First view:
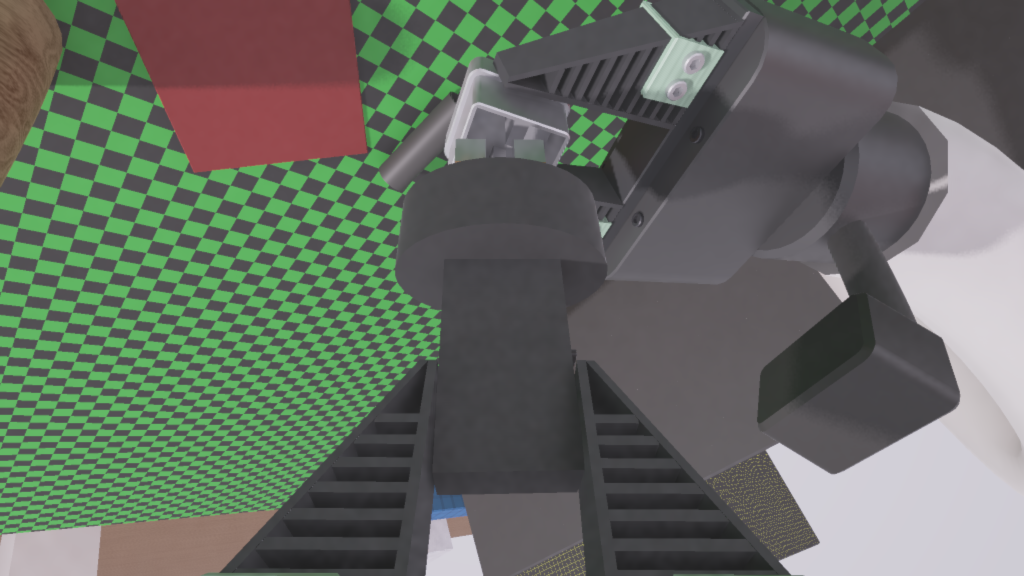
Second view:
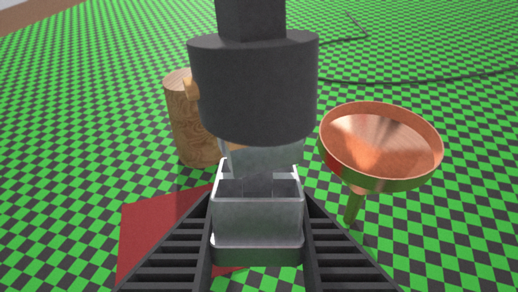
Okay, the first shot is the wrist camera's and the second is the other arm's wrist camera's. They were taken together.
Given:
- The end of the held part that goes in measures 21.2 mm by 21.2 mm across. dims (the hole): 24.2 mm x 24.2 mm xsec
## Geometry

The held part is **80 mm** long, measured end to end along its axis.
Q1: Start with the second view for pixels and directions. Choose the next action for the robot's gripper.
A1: Tilt the held part's tail end 4.3° right and 2.8° away from the camera, pivoting on its tip. Roll it 18.7° clockwise, as seen from its tail end. Shift the held part 2.1 mm toward the camera. Then slide it straight in.

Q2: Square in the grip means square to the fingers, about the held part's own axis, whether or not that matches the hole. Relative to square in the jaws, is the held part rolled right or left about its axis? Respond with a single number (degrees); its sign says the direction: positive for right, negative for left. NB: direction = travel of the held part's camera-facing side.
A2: -1.8
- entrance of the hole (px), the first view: [505, 161]
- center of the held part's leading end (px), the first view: [498, 172]
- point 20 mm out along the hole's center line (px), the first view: [506, 207]
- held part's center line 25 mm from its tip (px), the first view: [500, 242]
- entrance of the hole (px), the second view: [257, 175]
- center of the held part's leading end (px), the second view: [258, 155]
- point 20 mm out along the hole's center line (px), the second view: [257, 115]
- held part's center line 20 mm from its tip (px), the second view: [252, 93]
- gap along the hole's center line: 6.2 mm
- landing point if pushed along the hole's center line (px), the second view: [258, 172]
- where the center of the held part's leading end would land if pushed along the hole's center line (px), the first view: [498, 158]

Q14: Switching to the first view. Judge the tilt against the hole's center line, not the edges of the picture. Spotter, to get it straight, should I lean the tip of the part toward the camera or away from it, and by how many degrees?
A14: Away from the camera, 5.0°

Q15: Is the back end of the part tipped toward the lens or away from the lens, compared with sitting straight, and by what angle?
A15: Away from the lens, 5.0°

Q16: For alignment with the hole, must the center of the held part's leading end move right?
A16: yes

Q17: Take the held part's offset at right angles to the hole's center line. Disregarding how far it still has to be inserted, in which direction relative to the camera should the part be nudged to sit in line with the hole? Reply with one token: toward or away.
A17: away
